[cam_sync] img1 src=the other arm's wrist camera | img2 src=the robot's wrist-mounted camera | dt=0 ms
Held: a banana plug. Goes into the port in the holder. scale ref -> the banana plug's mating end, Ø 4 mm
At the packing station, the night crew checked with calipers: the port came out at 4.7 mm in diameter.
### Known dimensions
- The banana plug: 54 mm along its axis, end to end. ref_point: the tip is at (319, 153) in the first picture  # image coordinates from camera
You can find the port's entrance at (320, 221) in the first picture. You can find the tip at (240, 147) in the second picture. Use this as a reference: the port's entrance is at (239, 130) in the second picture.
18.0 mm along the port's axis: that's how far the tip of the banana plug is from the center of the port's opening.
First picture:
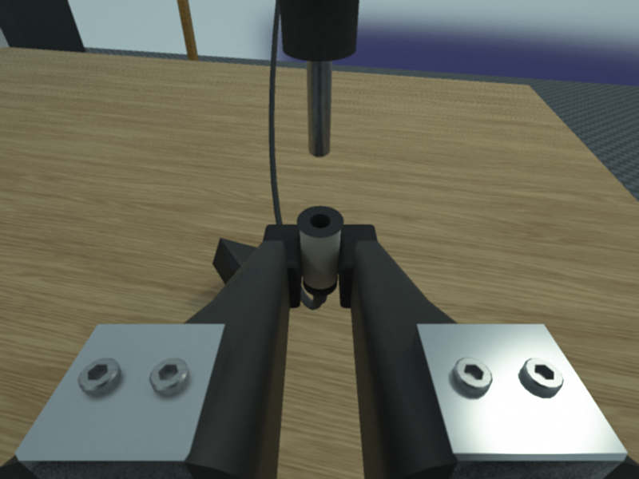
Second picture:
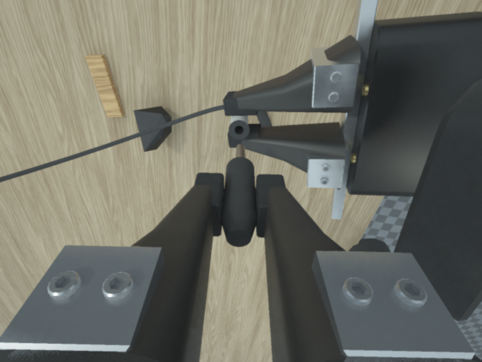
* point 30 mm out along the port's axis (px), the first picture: (320, 85)
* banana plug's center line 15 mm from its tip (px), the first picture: (319, 69)
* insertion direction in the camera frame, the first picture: [0.00, 0.70, 0.71]
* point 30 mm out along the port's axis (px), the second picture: (237, 161)
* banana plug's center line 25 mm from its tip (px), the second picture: (240, 179)
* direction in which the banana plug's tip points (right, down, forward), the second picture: [0.01, -0.58, 0.82]
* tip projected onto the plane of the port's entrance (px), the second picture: (241, 130)
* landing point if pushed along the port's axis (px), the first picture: (319, 224)
